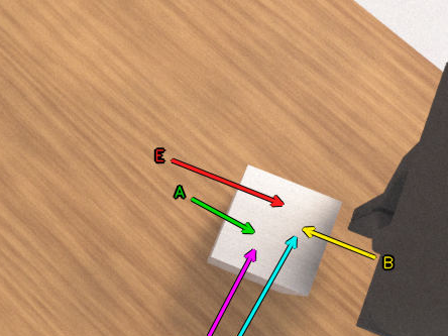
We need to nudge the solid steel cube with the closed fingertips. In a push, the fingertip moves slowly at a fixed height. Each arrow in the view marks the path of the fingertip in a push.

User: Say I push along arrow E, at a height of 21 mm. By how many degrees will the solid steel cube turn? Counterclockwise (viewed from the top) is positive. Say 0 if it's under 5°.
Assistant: -30
